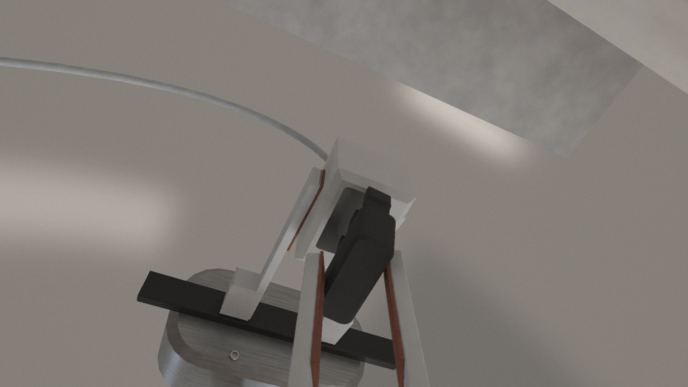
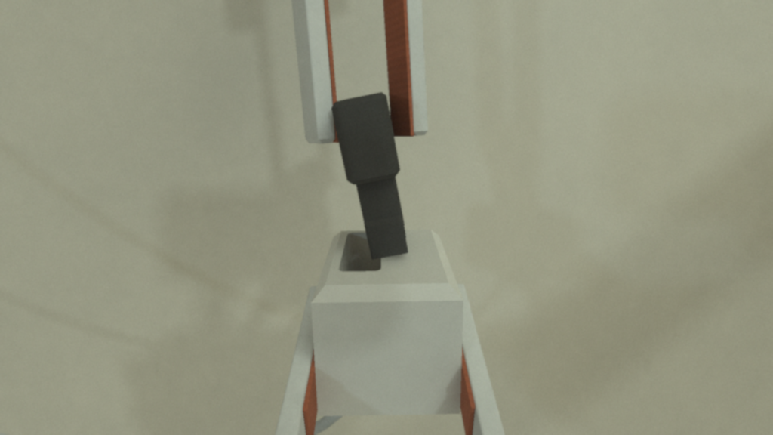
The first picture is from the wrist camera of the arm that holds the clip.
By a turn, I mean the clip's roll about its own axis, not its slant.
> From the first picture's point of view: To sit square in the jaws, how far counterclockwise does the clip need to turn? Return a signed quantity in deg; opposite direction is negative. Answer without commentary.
26
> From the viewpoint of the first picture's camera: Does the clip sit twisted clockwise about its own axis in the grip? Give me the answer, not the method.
Yes
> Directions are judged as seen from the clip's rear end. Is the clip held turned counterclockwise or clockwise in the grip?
Clockwise
